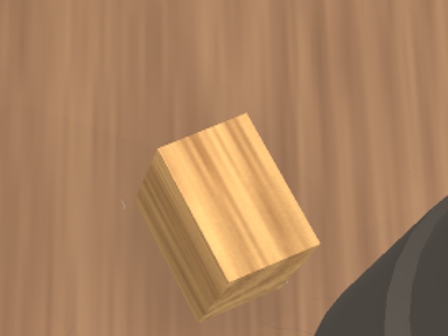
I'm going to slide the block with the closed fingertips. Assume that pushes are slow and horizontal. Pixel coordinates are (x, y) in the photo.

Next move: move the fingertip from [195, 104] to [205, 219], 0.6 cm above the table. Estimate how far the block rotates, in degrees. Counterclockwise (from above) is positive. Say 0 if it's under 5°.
0
